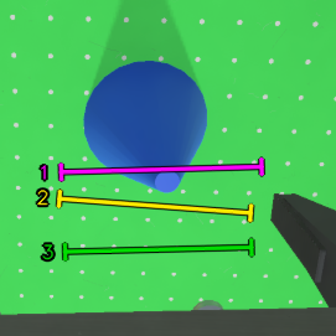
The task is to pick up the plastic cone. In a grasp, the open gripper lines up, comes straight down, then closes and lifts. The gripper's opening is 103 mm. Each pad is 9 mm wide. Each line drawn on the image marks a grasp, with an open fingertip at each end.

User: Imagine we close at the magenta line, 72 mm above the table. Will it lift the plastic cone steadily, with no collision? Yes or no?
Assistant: Yes
